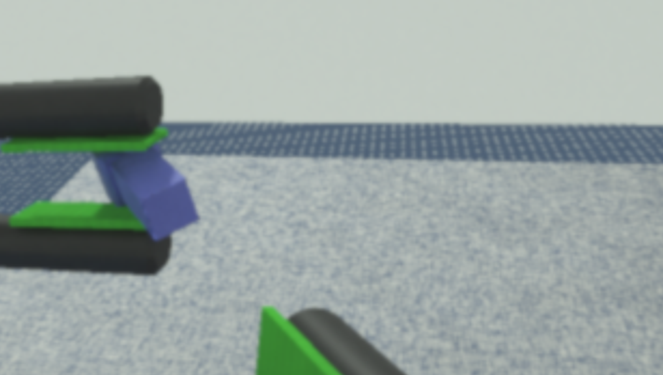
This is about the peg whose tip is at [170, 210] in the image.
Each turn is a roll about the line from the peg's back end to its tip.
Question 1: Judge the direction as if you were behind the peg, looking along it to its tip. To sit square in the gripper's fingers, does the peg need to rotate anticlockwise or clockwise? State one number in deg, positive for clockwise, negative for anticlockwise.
-18
